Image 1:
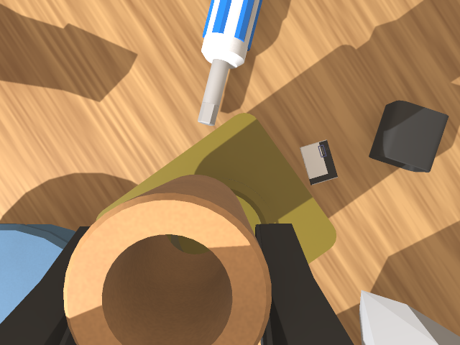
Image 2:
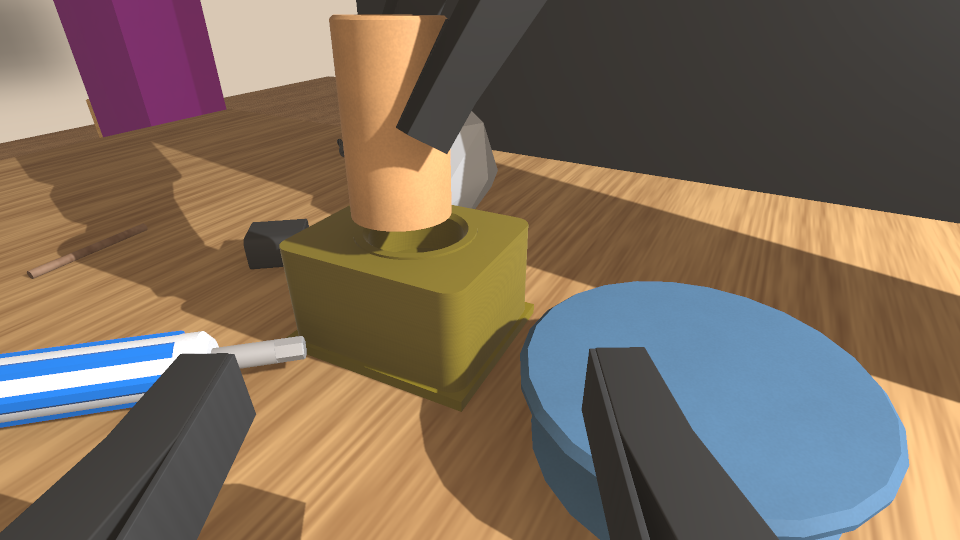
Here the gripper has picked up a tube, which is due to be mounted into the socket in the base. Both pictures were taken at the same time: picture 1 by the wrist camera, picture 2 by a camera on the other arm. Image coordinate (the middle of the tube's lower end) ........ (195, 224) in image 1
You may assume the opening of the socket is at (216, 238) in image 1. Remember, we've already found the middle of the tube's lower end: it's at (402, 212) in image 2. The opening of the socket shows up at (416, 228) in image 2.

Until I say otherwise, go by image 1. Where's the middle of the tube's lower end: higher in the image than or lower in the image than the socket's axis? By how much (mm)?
7.7 mm higher
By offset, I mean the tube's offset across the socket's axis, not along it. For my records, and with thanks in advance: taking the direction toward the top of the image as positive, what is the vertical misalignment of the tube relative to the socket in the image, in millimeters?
+7.7 mm
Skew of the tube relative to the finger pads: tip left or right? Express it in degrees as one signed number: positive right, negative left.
-2.1
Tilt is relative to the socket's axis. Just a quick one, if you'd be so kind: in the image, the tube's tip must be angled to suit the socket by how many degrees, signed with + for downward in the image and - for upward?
+1.7°
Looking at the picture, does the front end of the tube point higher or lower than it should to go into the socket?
higher
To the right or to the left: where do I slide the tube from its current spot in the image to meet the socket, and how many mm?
To the right, 7.4 mm
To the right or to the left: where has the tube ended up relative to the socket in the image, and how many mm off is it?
To the left, 7.4 mm
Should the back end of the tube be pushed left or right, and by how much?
Left, 2.1°
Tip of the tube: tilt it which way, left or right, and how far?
2.1° to the right
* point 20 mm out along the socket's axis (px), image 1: (214, 250)
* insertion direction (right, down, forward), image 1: [0.01, -0.01, 1.00]
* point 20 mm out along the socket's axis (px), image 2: (412, 180)
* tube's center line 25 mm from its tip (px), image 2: (397, 144)
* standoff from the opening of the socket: 11.3 mm
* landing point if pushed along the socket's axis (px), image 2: (404, 240)
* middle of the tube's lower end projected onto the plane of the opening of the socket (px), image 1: (198, 219)
